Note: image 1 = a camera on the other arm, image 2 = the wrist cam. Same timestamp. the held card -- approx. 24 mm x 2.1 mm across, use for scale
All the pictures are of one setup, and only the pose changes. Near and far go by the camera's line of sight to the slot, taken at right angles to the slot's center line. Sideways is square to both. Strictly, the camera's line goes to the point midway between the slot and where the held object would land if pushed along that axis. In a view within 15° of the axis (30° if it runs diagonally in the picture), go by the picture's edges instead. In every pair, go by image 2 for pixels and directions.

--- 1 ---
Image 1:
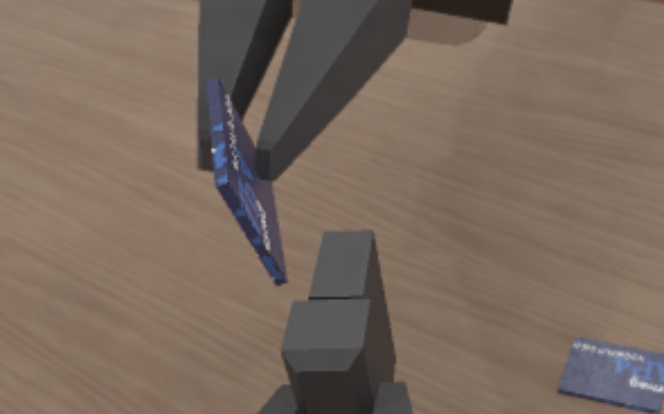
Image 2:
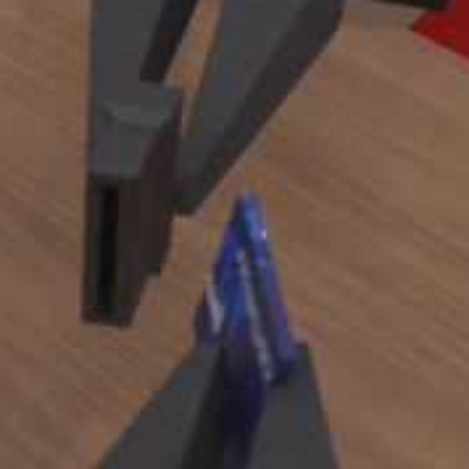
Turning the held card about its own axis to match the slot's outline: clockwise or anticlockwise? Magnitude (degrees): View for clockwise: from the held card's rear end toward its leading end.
anticlockwise, 11 degrees

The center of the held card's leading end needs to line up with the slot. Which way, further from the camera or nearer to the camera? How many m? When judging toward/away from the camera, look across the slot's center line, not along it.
further, 0.0109 m

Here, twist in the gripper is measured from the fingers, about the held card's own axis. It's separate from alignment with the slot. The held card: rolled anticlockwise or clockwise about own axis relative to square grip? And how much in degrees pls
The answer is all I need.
clockwise, 26 degrees
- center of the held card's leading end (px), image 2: (221, 259)
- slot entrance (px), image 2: (107, 253)

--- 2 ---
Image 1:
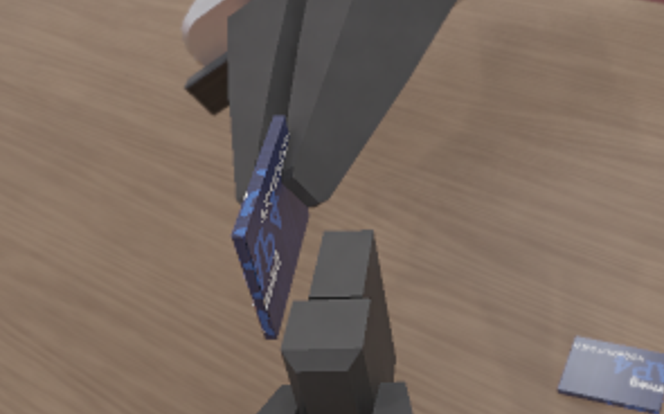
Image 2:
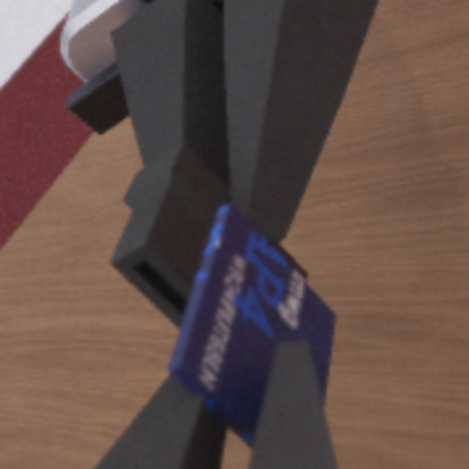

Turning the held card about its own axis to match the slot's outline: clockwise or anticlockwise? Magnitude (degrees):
anticlockwise, 1 degree

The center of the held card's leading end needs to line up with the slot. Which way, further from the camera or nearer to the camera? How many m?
further, 0.0143 m

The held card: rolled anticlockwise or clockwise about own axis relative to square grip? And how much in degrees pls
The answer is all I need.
anticlockwise, 31 degrees
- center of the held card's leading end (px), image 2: (279, 262)
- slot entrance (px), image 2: (195, 318)

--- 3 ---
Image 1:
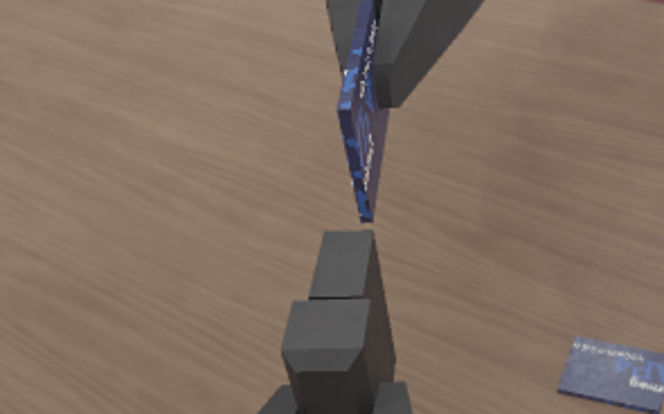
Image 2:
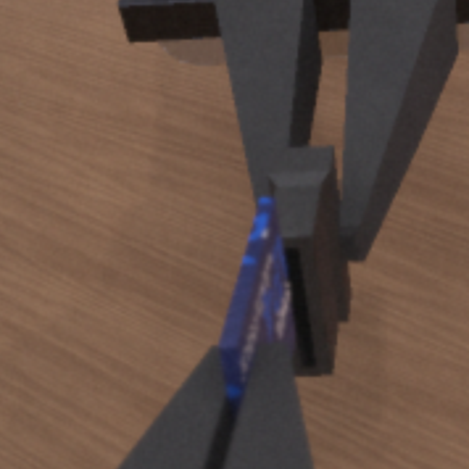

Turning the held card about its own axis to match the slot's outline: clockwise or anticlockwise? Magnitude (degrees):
0 degrees

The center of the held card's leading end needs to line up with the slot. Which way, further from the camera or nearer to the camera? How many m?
further, 0.0162 m

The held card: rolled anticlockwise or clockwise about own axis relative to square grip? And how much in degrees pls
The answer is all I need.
0 degrees
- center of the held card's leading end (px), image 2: (278, 269)
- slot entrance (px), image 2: (300, 309)
